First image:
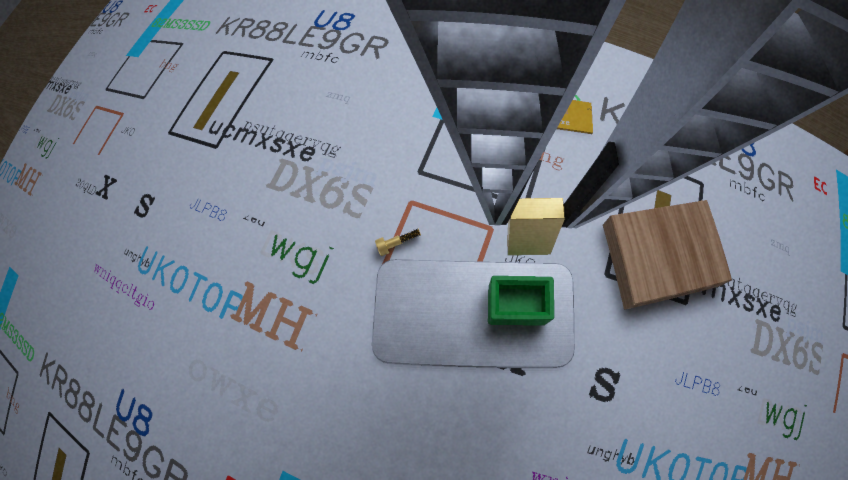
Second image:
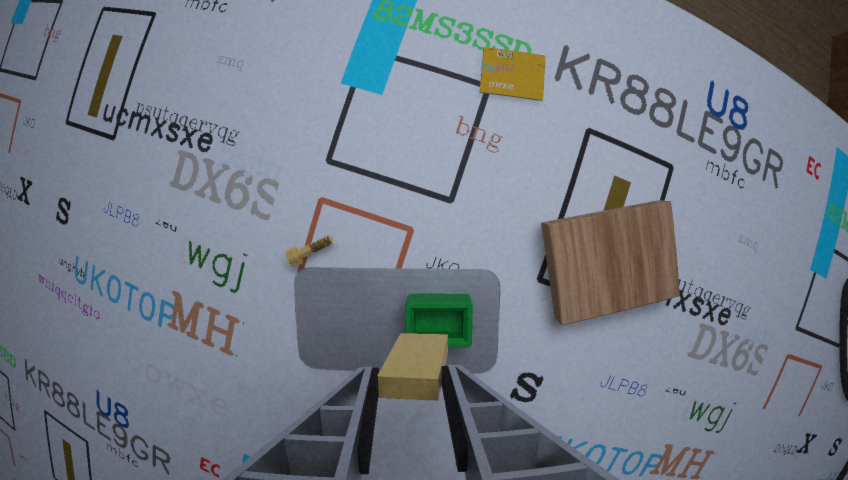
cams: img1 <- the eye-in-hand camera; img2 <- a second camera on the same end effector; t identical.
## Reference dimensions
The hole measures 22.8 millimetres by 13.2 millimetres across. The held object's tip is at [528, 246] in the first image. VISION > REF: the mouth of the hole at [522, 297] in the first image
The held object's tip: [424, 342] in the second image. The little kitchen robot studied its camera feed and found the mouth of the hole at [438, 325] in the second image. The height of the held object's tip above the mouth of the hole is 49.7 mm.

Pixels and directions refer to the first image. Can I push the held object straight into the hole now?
No. Swing the held object's back end 4.8° right, pivoting on its tip. Move the held object 4.4 mm right and 9.7 mm down in the image. Then push it straight in.
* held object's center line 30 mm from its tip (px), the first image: [535, 216]
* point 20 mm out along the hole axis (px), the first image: [529, 288]
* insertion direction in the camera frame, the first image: [0.07, 0.33, 0.94]
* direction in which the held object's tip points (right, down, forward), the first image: [0.16, 0.33, 0.93]
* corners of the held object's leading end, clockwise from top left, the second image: [400, 333], [447, 334], [447, 352], [401, 351]
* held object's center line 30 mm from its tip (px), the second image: [411, 378]
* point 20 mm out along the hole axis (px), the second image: [438, 340]
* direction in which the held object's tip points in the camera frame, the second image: [0.12, -0.11, 0.99]
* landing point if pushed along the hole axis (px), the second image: [428, 306]
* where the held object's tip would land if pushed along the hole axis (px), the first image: [512, 278]

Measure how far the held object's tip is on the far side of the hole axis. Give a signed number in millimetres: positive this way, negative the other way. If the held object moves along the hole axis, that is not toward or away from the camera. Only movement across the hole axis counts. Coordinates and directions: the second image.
-9.3

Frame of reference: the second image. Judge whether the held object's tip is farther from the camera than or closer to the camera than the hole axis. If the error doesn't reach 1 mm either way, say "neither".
closer
